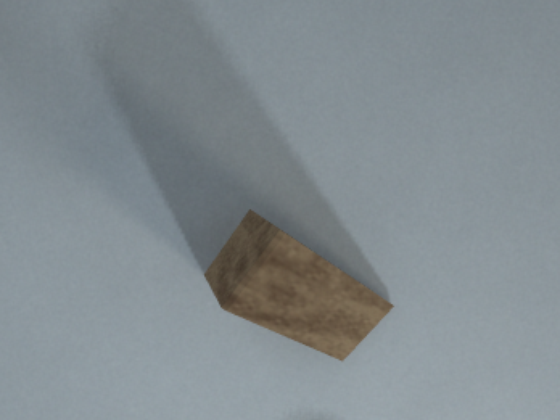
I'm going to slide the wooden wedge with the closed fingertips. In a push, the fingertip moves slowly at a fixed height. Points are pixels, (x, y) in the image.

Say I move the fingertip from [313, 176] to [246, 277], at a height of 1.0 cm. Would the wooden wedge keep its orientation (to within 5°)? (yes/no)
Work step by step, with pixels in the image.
In the image, it goes mostly down.
The center of mass is at [288, 286].
The push's line passes left of the center of mass.
Pushing down, left of the center of mass, turns it counterclockwise.
Answer: no
